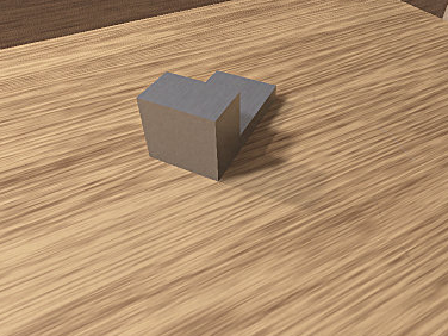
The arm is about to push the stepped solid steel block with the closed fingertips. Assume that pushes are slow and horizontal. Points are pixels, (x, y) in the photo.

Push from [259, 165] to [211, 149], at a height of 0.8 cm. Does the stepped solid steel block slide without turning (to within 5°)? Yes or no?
No
